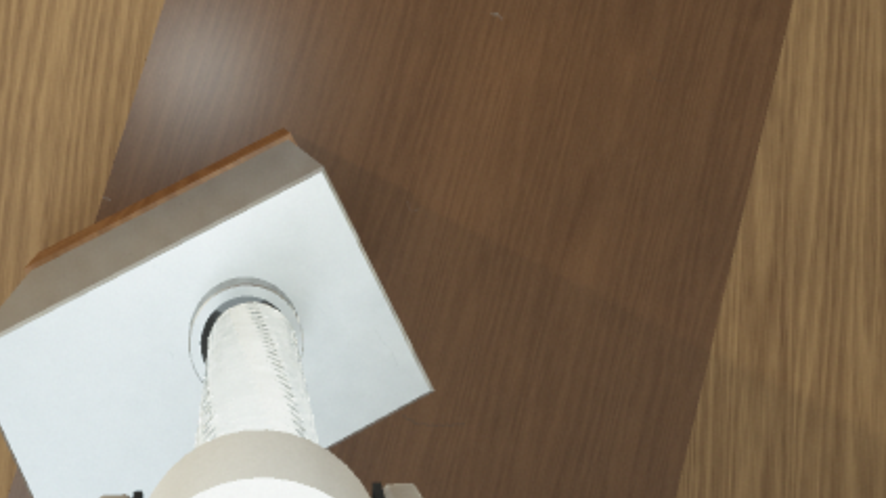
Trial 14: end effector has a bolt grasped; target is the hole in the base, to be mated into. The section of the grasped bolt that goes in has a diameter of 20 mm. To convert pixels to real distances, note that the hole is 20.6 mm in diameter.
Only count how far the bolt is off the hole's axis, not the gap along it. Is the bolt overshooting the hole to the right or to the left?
right

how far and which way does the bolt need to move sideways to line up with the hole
1.2 mm left

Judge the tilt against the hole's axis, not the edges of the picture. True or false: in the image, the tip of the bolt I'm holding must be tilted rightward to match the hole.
False

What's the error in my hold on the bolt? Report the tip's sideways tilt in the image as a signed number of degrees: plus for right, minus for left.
3°

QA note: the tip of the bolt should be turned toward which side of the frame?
Left
